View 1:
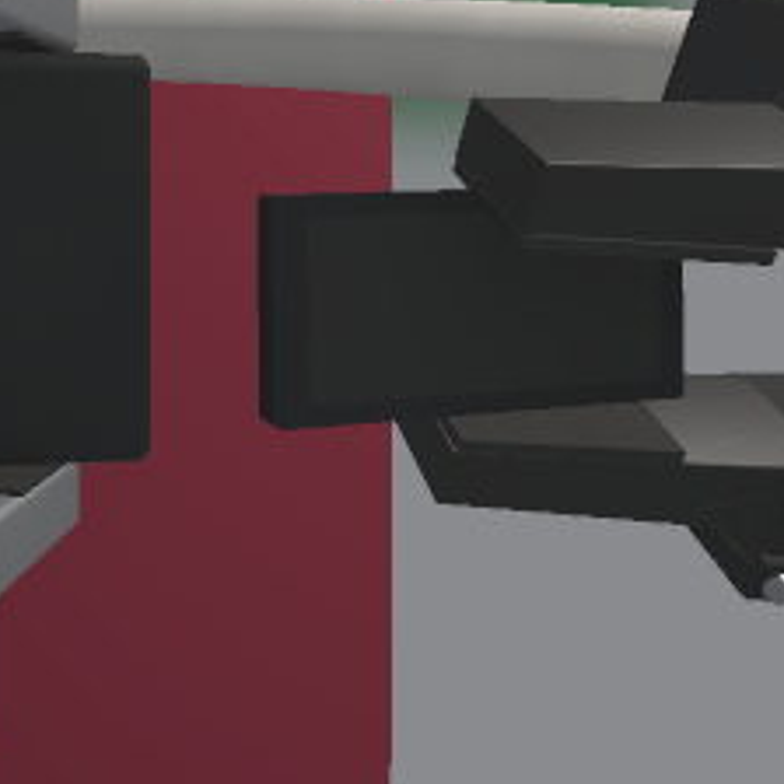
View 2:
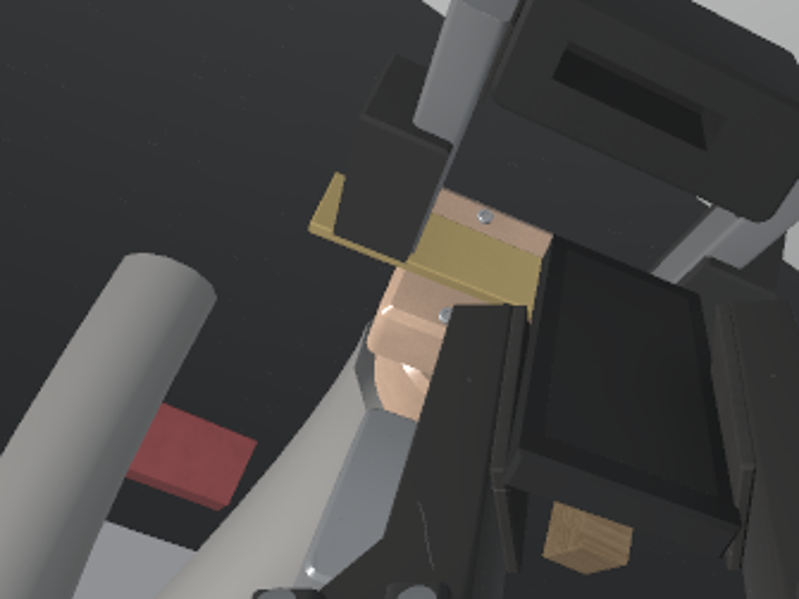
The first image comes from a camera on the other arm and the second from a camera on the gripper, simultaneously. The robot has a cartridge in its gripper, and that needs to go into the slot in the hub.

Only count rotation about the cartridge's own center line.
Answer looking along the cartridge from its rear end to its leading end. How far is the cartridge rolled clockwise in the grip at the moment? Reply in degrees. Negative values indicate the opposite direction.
25.3

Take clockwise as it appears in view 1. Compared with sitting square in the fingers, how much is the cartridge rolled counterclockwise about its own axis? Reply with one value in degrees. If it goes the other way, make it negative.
25.3

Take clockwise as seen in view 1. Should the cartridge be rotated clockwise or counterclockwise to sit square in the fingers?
Clockwise

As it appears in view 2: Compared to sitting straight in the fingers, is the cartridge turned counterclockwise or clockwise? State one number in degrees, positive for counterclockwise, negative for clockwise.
-25.3
